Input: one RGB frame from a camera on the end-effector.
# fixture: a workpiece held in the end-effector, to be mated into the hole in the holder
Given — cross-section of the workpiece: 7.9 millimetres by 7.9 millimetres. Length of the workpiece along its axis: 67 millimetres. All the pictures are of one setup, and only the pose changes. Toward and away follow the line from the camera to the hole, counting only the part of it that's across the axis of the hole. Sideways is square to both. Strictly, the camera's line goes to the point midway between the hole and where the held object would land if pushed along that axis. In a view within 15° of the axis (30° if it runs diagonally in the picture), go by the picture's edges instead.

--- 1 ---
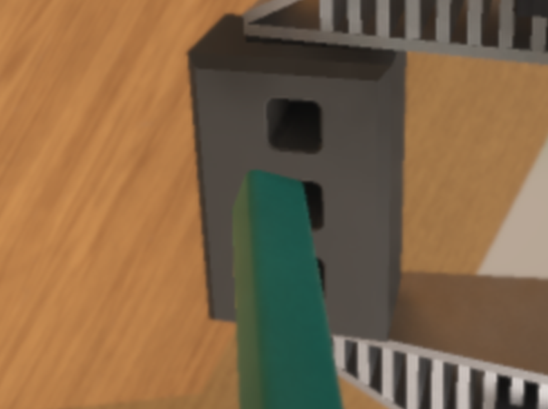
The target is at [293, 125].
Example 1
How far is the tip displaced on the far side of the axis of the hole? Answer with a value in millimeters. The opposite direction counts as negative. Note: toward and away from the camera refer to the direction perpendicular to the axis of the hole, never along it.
3
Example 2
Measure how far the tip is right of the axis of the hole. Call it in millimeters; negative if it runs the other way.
2
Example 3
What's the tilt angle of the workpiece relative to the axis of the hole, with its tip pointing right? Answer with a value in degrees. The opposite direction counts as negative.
-17
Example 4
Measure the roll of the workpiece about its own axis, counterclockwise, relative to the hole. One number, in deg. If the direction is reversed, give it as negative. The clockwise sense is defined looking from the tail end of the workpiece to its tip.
-21
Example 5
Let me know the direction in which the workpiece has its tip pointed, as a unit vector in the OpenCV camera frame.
[-0.12, -0.40, 0.91]

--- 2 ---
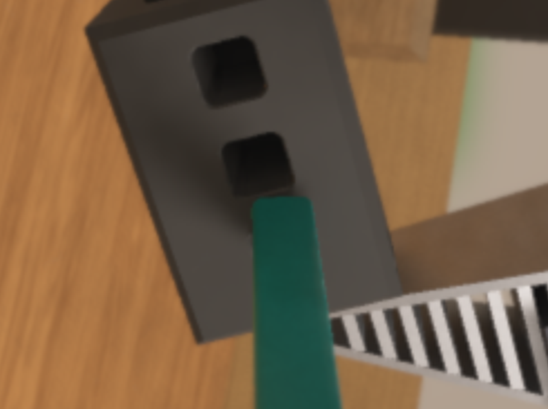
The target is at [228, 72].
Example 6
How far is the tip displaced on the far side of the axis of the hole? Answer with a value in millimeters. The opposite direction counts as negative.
19
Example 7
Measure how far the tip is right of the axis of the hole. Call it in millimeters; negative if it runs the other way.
9
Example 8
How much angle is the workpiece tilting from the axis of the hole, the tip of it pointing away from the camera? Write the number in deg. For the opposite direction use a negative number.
-1
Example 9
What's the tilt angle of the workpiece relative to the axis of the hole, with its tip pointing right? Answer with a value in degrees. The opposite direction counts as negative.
-3
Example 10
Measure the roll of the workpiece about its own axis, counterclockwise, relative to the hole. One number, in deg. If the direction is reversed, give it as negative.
-14
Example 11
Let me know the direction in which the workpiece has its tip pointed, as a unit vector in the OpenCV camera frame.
[-0.08, -0.32, 0.94]

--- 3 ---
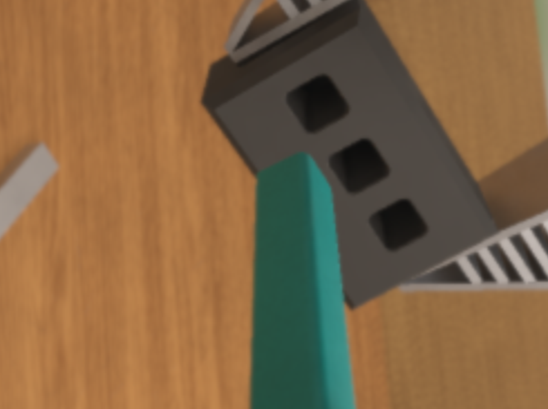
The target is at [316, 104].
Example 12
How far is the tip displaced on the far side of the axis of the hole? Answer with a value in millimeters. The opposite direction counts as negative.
-1
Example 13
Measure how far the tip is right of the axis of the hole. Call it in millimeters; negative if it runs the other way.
-4
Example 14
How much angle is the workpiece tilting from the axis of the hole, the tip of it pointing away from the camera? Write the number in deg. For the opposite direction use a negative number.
-5
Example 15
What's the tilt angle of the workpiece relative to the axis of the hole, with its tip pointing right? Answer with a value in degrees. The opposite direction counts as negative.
-1
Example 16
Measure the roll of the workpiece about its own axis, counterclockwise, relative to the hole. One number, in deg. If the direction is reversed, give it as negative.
-3
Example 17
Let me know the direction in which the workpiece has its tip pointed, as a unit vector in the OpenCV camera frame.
[-0.06, -0.44, 0.90]

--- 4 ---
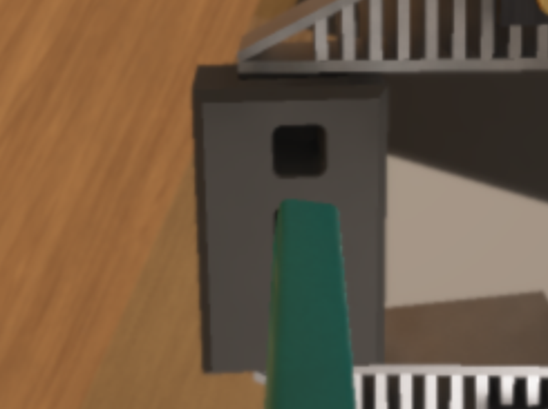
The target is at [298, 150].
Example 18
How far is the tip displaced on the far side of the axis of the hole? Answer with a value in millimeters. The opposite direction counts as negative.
4
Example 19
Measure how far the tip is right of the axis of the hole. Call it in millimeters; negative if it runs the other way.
-1
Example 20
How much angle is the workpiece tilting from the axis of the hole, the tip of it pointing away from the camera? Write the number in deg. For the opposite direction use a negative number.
-5
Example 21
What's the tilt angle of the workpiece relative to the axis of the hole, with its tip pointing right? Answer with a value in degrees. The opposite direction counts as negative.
4
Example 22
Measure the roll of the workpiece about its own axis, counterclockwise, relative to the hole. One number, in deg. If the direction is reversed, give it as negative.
-9
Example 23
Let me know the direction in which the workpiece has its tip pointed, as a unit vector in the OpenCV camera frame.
[-0.03, -0.31, 0.95]

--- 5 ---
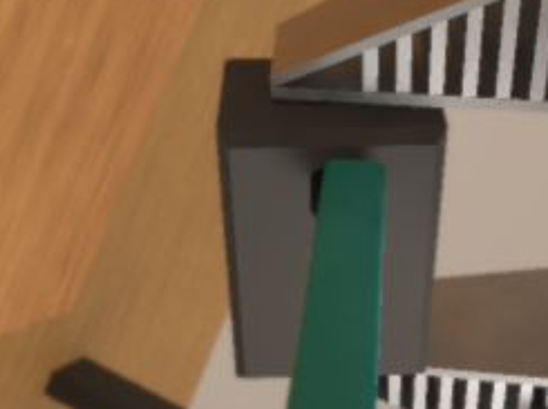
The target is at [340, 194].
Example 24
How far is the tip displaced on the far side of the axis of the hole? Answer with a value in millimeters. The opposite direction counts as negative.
-3
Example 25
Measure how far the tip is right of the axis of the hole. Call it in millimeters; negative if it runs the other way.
2
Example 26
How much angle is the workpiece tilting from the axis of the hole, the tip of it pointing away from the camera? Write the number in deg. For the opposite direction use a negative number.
7
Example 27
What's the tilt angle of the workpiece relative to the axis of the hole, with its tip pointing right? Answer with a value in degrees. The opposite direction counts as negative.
6
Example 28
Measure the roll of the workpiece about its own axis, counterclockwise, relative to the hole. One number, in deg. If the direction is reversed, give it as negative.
0
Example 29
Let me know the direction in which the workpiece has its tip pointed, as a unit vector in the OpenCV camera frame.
[0.09, -0.43, 0.90]

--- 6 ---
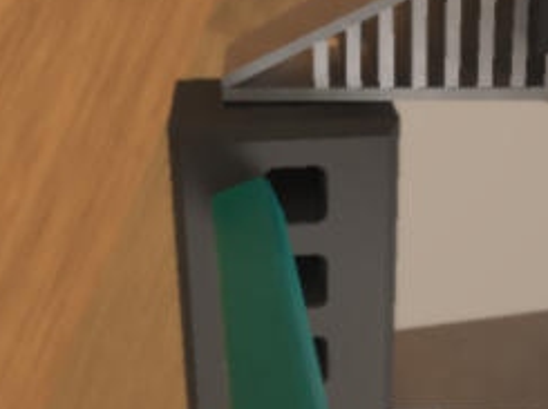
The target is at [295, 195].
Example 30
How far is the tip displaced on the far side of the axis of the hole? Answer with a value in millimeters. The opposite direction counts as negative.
1
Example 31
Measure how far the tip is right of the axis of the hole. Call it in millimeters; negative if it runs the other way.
-6
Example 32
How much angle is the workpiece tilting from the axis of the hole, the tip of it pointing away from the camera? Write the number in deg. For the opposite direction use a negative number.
-2
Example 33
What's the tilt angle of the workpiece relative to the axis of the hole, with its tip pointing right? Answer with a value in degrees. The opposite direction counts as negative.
-4
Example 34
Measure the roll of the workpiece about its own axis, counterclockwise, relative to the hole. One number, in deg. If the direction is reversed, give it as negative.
20
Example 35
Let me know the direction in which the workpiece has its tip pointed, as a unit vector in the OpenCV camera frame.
[-0.16, -0.37, 0.92]

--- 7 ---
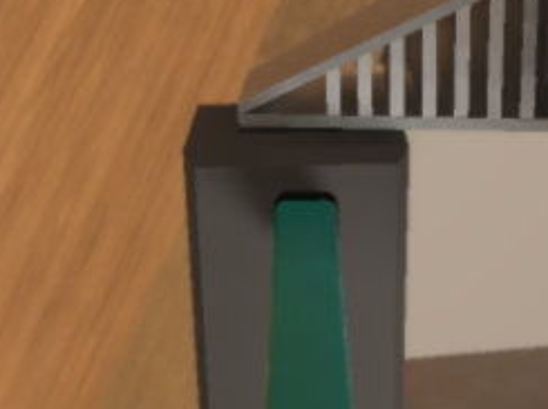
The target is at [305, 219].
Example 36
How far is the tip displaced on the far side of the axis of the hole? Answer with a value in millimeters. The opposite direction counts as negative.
0
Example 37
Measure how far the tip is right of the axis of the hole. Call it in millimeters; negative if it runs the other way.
0
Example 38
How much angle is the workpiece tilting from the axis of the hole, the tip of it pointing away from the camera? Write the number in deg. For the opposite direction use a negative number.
0
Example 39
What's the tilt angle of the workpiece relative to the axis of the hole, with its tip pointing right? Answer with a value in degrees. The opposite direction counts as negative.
0
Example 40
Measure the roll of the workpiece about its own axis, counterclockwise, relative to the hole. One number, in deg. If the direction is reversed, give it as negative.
0
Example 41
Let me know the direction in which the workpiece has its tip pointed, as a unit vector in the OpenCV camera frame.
[-0.03, -0.31, 0.95]

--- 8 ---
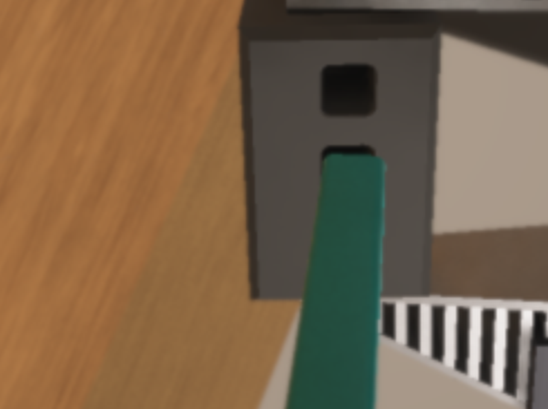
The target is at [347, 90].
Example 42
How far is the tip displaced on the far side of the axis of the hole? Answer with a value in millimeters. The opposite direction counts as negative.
4
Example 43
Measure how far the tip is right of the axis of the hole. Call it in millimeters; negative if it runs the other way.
-1
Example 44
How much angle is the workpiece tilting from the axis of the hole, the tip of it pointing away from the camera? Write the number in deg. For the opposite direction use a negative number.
-5
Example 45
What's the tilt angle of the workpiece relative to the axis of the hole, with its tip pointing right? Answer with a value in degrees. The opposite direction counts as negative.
7
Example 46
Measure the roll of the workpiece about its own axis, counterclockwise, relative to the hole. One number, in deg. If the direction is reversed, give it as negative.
0
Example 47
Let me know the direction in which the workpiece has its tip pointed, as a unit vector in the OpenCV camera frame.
[0.09, -0.45, 0.89]
